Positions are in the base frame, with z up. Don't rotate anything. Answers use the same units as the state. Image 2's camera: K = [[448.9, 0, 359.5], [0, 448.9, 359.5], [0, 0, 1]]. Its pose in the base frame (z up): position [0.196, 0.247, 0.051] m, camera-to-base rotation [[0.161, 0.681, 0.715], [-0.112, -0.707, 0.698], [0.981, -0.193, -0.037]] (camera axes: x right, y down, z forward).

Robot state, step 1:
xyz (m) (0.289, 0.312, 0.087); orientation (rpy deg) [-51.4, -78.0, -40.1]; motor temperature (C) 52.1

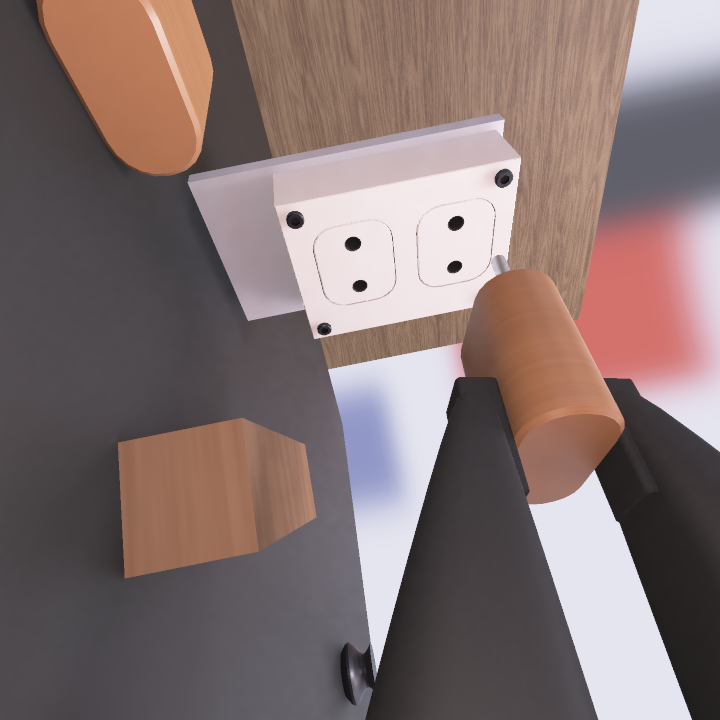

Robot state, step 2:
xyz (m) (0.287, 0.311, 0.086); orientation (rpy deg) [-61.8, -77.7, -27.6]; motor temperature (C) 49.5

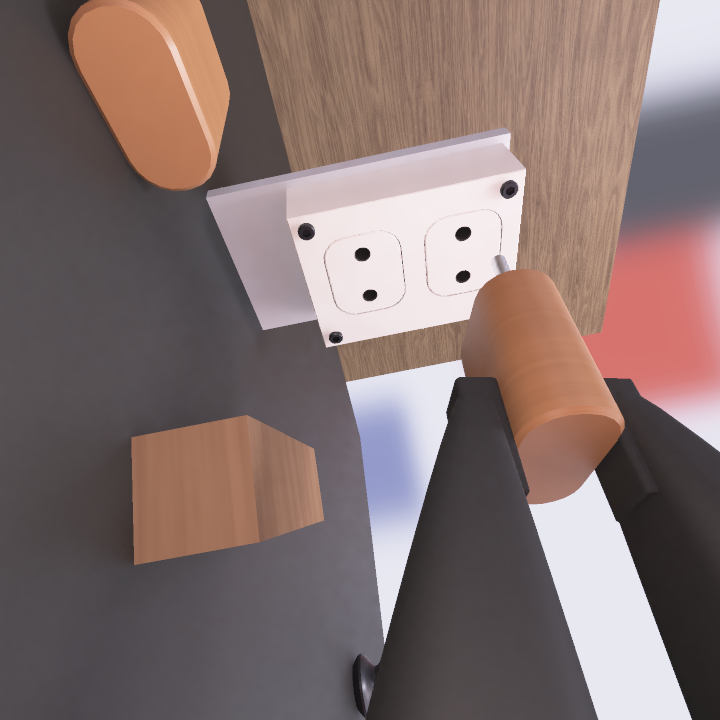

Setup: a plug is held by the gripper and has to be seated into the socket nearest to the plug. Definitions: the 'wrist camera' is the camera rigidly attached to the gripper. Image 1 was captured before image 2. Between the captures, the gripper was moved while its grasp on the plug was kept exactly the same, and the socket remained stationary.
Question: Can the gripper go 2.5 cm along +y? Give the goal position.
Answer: (0.287, 0.336, 0.086)
